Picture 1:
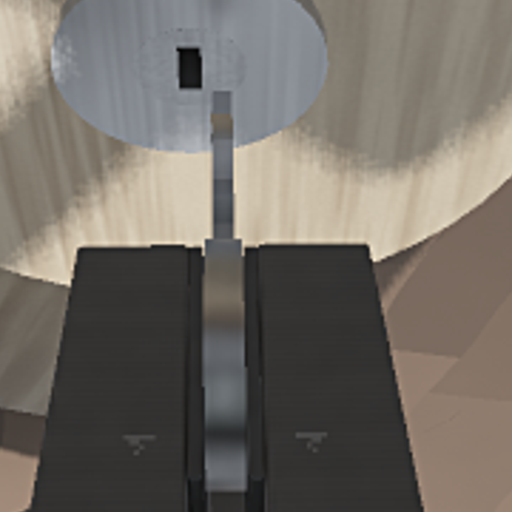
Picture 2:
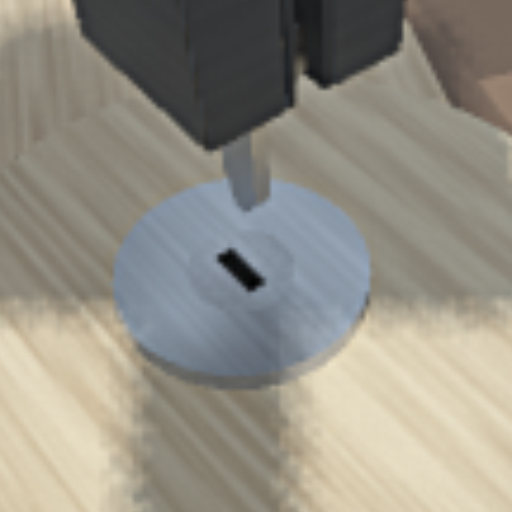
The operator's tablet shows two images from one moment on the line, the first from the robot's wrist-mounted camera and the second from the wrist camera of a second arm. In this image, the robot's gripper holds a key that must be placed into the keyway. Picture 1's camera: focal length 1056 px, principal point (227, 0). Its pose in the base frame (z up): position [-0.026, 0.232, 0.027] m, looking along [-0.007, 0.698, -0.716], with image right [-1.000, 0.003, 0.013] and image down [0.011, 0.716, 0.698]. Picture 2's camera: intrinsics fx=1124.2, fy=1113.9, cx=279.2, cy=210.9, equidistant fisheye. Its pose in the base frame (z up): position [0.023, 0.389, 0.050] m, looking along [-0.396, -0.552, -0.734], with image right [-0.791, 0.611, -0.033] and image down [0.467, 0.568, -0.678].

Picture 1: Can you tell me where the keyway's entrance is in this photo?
(189, 68)
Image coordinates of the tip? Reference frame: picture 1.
(221, 97)
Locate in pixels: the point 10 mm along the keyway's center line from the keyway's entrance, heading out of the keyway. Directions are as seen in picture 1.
(188, 140)
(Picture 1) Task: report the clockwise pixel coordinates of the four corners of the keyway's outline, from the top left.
(176, 46), (200, 46), (202, 89), (179, 89)
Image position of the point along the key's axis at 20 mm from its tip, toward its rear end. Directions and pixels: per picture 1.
(223, 268)
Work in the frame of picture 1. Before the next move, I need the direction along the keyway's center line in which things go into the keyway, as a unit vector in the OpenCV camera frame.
[-0.01, -0.70, 0.72]
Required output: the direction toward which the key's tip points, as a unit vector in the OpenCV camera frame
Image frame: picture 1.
[-0.01, -0.70, 0.72]
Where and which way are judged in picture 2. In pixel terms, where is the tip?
(247, 204)
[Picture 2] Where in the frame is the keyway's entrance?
(241, 269)
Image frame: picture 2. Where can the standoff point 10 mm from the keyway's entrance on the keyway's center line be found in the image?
(235, 212)
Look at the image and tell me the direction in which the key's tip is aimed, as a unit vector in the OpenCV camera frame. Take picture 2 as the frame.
[0.03, 0.68, 0.73]
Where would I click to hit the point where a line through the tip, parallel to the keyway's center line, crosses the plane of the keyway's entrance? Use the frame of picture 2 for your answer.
(250, 241)
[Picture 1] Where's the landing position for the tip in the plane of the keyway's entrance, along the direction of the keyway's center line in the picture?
(221, 50)
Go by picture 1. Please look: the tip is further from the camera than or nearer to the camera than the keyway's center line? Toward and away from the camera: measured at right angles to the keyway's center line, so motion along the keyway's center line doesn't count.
Nearer
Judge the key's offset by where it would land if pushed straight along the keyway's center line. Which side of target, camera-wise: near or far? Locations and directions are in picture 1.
Near.
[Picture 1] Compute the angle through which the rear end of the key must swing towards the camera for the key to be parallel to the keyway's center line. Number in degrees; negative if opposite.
0
